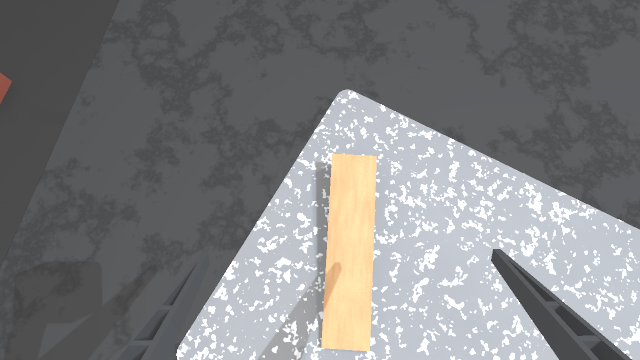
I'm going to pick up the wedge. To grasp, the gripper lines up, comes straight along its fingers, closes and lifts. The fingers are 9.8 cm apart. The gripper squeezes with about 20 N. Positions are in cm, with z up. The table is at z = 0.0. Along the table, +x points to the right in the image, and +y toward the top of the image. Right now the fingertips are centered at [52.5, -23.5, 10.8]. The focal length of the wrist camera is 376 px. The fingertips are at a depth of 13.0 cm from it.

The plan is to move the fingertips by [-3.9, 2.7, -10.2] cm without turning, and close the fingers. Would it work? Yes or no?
No

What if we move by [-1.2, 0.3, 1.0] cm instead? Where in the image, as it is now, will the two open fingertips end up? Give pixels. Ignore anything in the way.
[163, 243] and [466, 240]

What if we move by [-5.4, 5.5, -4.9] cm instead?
[141, 162] and [331, 160]
